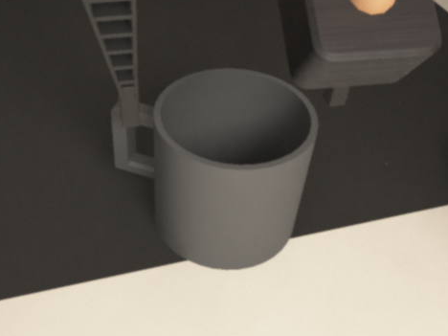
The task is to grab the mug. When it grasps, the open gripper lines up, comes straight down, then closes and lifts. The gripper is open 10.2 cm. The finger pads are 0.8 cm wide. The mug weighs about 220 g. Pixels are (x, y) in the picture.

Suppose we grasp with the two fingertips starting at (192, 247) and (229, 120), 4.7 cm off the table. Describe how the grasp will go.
A finger hits the mug on the way in.
